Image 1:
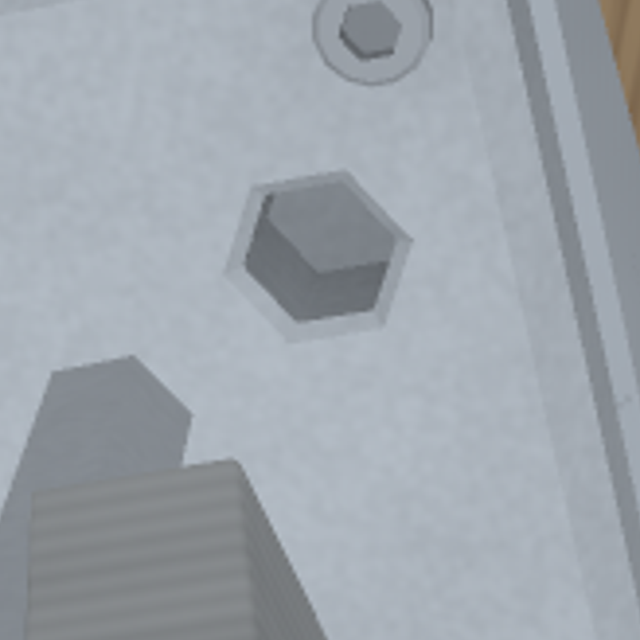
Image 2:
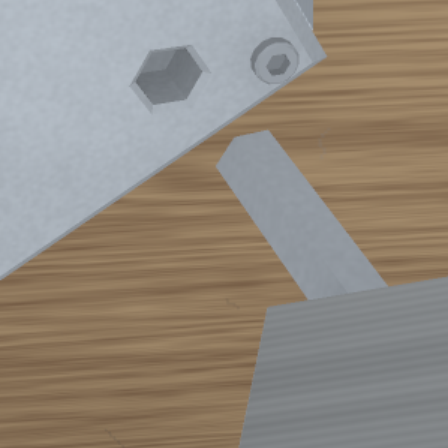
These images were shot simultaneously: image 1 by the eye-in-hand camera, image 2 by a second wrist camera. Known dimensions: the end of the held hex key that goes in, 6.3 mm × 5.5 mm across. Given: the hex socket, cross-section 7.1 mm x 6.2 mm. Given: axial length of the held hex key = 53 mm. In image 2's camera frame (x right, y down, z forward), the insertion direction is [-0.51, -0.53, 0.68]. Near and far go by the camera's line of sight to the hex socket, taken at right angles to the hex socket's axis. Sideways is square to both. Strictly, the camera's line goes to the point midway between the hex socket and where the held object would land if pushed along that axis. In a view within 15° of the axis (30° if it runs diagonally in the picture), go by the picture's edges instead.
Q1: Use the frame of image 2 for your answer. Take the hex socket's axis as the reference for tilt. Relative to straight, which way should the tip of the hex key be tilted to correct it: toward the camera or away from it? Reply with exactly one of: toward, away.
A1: away
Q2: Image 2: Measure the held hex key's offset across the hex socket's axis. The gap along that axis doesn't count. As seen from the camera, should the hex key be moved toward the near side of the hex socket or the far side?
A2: far
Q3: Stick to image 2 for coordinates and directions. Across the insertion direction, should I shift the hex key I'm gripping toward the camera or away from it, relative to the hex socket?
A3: I should shift it away from the camera.
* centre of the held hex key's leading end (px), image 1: [112, 427]
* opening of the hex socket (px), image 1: [317, 257]
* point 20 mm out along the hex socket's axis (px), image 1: [242, 428]
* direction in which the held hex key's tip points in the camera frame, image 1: [0.09, -0.29, 0.95]
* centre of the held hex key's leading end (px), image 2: [247, 155]
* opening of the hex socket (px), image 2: [171, 79]
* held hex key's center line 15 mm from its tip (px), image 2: [327, 264]
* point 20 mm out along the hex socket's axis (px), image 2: [242, 182]
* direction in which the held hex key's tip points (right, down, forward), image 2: [-0.55, -0.59, 0.60]
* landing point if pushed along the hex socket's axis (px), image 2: [165, 41]
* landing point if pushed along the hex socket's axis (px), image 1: [216, 237]
